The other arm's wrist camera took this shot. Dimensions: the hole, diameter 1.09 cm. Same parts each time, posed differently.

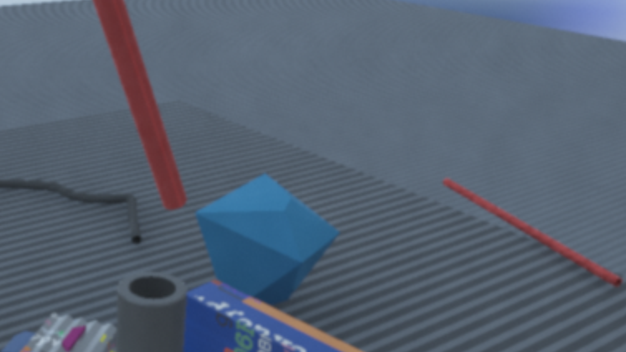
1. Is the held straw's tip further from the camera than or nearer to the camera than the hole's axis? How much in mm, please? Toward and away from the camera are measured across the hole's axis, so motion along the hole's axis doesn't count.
2.3 mm further

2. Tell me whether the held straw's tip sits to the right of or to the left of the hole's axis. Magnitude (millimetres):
4.2 mm right

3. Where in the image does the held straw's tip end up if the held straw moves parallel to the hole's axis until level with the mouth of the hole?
[170, 283]

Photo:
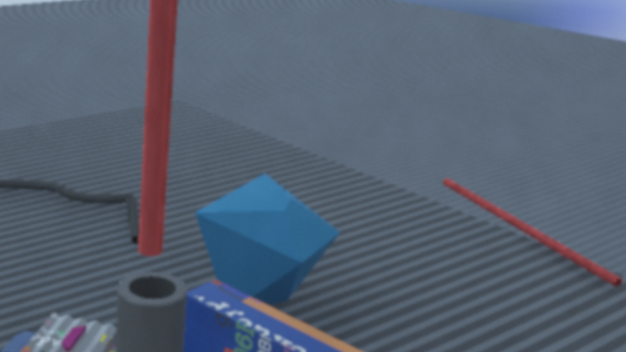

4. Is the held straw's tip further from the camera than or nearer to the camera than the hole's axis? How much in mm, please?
2.0 mm nearer

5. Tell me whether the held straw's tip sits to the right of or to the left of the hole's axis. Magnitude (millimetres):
0.7 mm left

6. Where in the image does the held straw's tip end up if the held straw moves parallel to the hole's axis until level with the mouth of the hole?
[149, 291]

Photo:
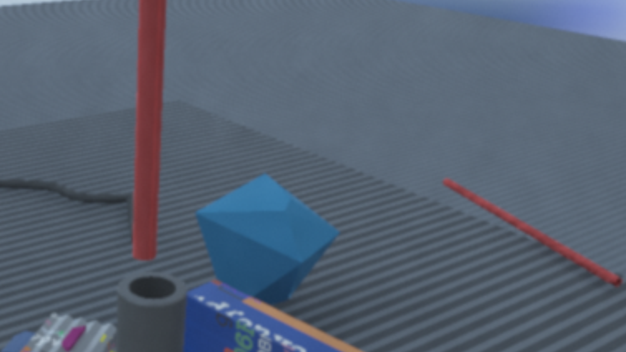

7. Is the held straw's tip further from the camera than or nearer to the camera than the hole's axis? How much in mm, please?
1.1 mm further

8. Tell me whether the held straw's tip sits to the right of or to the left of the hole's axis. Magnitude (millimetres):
2.0 mm left

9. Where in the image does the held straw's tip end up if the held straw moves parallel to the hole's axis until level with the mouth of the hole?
[143, 284]

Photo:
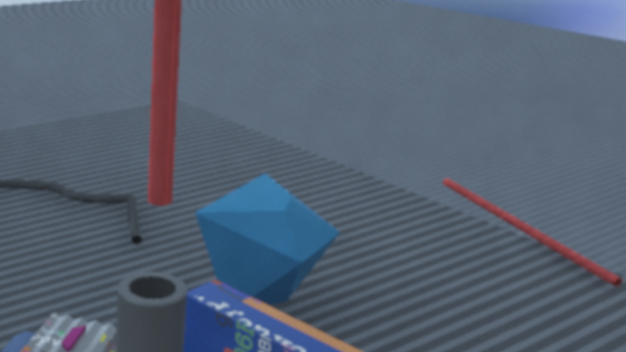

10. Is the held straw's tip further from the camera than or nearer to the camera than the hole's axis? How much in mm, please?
1.2 mm further

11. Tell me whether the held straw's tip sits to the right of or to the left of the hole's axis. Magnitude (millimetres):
0.9 mm right

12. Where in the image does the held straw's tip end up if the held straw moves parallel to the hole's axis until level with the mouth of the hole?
[156, 284]

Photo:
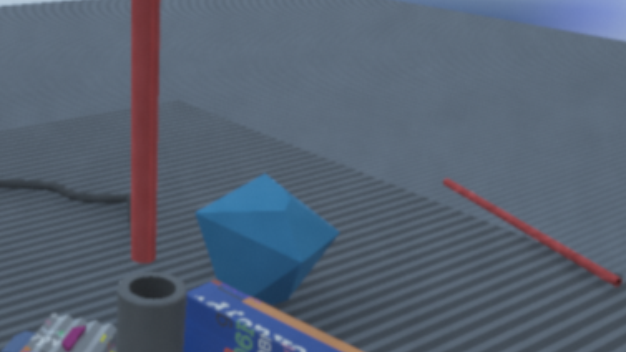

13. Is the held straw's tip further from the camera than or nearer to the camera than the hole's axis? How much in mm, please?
5.7 mm nearer

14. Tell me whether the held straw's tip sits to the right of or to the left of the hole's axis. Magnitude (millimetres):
2.1 mm left

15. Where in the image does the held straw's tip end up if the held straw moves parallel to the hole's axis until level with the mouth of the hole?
[142, 299]

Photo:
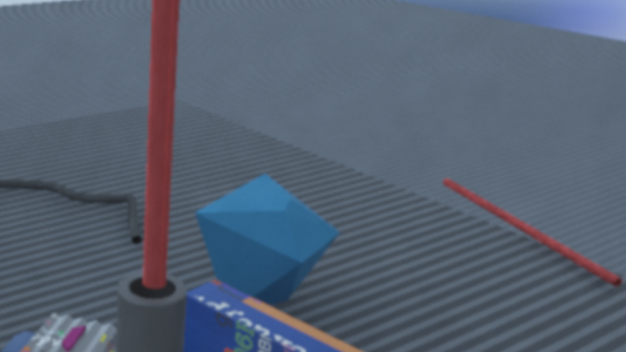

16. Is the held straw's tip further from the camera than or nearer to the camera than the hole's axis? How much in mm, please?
0.4 mm further

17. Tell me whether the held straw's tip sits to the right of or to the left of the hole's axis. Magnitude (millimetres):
0.4 mm right

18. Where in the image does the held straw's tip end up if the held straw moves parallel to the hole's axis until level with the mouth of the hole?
[154, 286]

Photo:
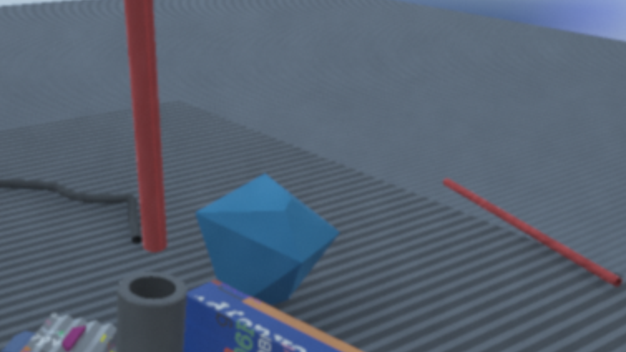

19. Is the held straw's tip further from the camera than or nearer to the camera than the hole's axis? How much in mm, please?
1.5 mm further

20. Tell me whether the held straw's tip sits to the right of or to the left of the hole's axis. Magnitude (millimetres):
0.3 mm right

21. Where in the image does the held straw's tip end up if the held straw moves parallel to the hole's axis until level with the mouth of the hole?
[153, 284]

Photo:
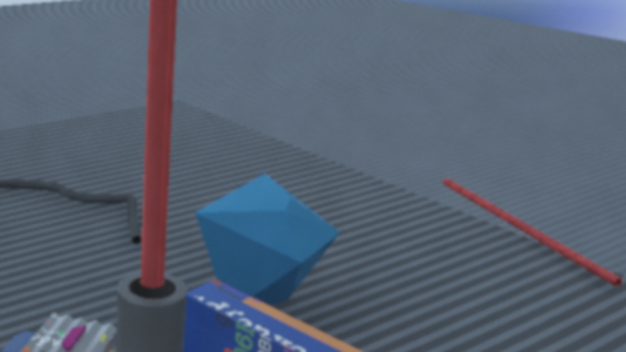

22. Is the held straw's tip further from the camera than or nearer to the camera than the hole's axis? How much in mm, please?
0.0 mm

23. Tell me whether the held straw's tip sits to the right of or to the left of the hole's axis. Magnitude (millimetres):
0.0 mm

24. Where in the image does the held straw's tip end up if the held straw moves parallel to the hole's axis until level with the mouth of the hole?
[152, 287]
